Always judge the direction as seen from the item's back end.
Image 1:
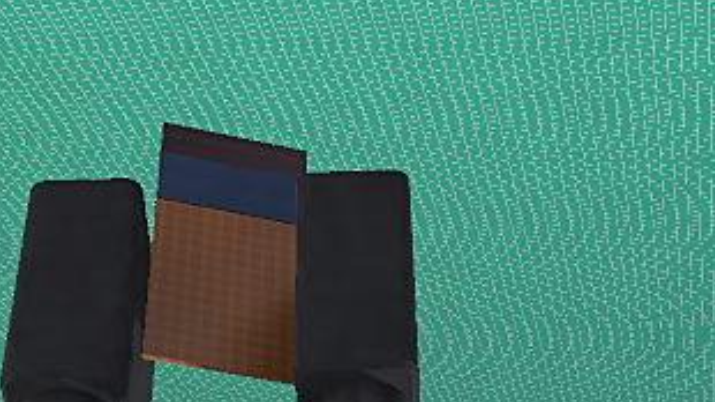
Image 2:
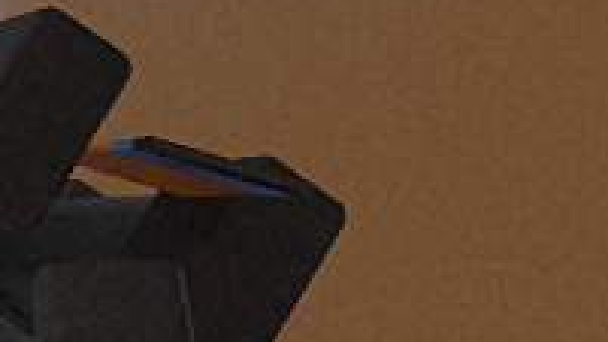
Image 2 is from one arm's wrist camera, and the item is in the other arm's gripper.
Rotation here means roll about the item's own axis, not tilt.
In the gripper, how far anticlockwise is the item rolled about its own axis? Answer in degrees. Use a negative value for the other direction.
-17.7
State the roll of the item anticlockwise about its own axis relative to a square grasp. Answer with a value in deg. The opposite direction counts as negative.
-17.7
